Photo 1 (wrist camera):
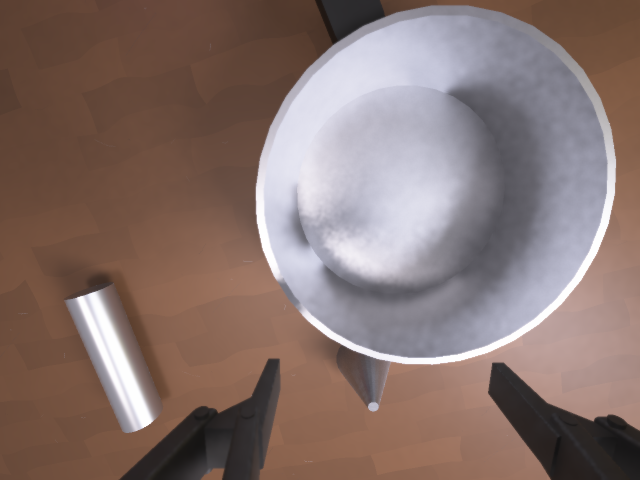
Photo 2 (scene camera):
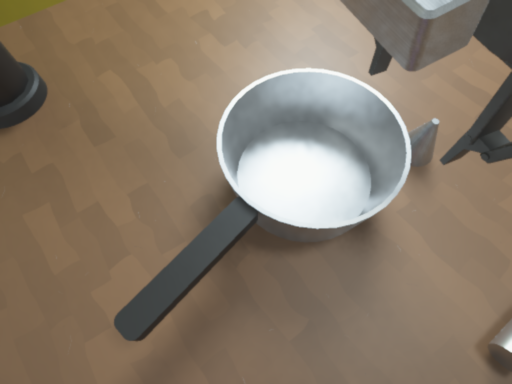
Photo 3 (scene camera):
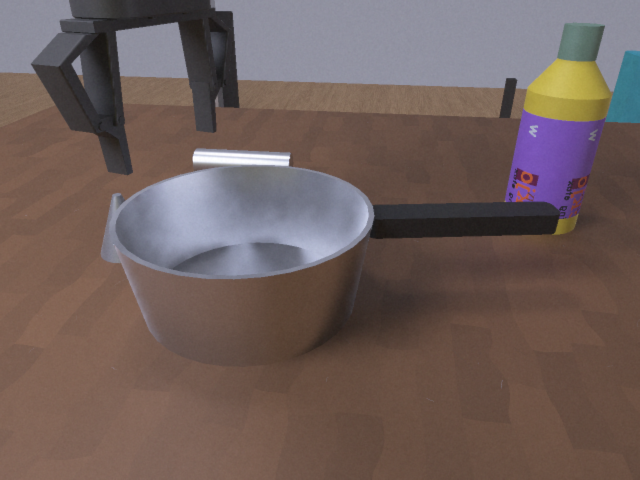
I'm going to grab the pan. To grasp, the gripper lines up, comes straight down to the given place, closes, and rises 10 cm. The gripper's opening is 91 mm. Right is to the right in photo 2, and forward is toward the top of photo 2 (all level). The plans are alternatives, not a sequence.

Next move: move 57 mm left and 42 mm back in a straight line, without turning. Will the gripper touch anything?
No.

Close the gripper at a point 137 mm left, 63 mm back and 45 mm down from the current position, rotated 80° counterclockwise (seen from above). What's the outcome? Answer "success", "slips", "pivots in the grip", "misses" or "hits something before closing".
pivots in the grip
